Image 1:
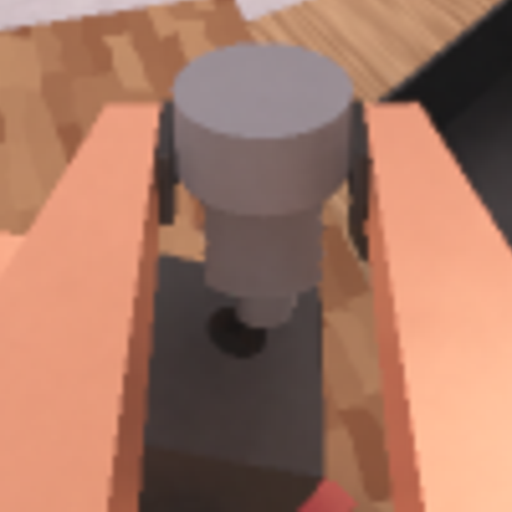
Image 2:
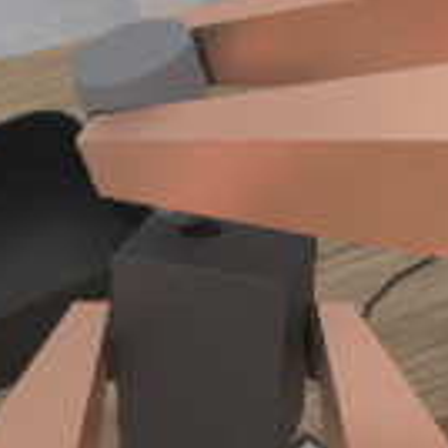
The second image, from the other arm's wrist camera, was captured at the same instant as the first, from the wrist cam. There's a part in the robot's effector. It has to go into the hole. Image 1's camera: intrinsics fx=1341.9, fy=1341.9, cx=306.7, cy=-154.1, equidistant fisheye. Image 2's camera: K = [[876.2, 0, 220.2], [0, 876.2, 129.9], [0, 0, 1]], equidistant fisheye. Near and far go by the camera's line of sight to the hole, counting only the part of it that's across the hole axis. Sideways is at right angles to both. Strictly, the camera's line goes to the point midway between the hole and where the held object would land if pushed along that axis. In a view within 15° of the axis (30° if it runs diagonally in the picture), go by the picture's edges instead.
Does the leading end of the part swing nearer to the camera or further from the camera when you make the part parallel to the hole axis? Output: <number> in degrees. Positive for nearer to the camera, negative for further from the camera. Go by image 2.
14

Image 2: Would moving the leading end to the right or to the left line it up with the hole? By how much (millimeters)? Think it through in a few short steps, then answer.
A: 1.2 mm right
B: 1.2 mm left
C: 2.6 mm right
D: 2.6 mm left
Leading end at (187, 212), hole at (199, 229)
Gap along the axis ≈ 1.7 mm
Pushed straight in, it lands at (187, 219)
Its miss has a component of 12.1 px to the left
Scale that way ≈ 4.69 px/mm
Offset = 12.1 / 4.69 = 2.6 mm
=> C

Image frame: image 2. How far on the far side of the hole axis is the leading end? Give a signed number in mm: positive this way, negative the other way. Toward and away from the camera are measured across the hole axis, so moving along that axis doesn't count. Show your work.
Image 2: leading end at (187, 212), hole at (199, 229)
Image 1: leading end at (263, 309), hole at (237, 331)
Let g be the gap along the axis, d the offset away from image 2's camera, and s the offset to the right in image 2
s ≈ -2.6 mm
In image 2 it looks 3.5 mm out along the axis: 0.91 g + 0.42 d = 3.5
In image 1 it looks 2.0 mm across the axis (right is positive): 0.77 d + 0.64 s = 2.0
Solving: g = 1.6 mm, d = 4.8 mm
=> 4.8
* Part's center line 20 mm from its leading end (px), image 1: (263, 207)
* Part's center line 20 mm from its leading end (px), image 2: (160, 137)
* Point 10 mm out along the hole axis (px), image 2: (200, 185)
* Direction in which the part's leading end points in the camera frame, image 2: [0.26, 0.81, 0.53]
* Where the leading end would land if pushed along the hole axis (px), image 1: (260, 316)
